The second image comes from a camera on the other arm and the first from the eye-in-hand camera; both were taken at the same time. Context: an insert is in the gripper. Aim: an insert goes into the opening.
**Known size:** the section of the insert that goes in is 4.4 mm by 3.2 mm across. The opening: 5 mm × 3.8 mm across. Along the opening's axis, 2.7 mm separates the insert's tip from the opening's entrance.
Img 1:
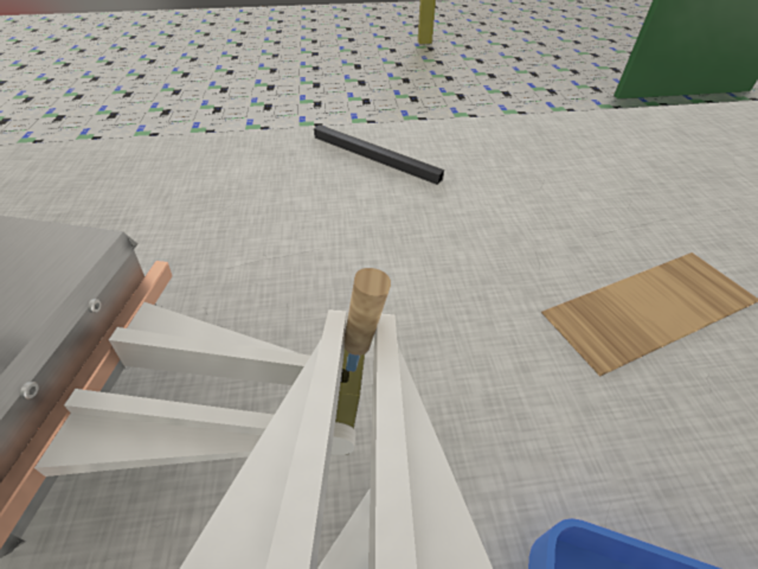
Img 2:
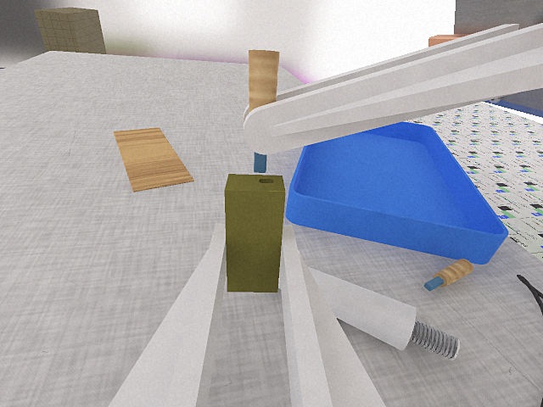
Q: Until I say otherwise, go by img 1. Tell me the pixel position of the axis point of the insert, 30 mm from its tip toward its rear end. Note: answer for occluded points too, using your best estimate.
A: (367, 302)

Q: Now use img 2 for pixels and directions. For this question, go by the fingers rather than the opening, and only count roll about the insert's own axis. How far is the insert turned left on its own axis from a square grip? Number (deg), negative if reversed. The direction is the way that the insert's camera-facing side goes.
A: 3

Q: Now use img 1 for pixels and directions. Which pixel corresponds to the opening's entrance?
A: (343, 375)

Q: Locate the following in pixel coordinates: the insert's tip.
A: (351, 365)

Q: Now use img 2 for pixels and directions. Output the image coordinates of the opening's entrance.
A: (266, 181)

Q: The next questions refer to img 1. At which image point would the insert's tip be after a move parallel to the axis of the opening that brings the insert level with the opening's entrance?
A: (350, 370)

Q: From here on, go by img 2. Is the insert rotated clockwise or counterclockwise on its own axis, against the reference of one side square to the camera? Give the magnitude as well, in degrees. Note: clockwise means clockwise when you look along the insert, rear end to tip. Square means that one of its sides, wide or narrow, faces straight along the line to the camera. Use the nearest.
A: Unclear from this view: somewhere between 28° clockwise and 10° counterclockwise. I'd look again from closer, or from another side.

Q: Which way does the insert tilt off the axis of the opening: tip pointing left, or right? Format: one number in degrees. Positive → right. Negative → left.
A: 0

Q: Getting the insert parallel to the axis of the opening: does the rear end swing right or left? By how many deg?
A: 0°

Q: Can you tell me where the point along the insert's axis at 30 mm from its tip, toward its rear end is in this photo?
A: (263, 79)

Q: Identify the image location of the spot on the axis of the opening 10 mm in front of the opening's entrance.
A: (267, 153)

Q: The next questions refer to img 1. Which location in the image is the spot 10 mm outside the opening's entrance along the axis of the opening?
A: (345, 357)

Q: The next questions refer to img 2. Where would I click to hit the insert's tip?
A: (259, 171)

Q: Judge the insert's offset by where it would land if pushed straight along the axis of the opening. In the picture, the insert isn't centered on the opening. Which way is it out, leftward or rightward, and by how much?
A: Leftward, 2.4 mm

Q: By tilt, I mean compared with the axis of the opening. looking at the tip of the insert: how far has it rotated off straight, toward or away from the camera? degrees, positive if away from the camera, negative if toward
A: -3°

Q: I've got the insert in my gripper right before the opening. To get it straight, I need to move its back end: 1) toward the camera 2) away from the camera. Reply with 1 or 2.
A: 1

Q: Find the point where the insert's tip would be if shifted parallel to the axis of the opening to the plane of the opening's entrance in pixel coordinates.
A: (259, 178)

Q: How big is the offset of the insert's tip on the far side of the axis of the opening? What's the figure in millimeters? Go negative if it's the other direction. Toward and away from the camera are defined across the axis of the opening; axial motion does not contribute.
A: 2.0

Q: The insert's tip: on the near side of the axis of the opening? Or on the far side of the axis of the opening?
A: Far side

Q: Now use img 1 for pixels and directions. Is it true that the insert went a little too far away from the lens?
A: Yes

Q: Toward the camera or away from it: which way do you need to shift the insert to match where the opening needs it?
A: Toward

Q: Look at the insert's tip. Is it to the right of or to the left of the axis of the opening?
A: Right

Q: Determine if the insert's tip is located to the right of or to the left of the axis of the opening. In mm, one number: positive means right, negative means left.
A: 2.1
